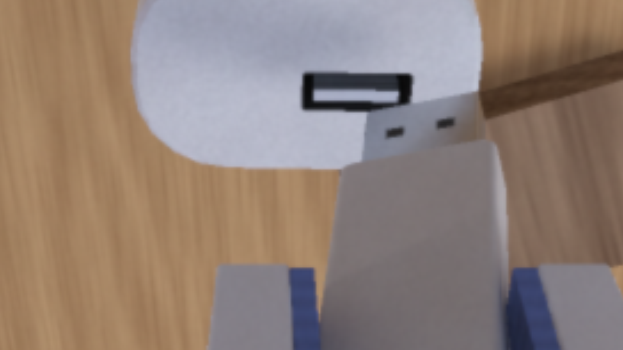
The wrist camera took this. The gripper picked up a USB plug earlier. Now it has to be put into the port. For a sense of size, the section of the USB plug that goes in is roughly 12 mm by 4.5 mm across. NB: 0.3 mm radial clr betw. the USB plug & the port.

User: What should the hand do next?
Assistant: Swing the USB plug's rear end 5.9° right, pivoting on its leading end. Roll it 16.9° clockwise, as seen from its rear end. Move the USB plug 7 mm left and 1 mm farther from the camera. Then guide it straight in.
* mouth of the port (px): (356, 92)
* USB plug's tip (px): (426, 118)
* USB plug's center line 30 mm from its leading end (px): (416, 286)
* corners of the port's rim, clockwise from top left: (302, 71), (413, 73), (410, 112), (300, 110)
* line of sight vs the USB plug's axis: 30.1°
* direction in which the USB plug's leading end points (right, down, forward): [0.15, -0.62, 0.77]
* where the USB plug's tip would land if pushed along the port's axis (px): (419, 74)
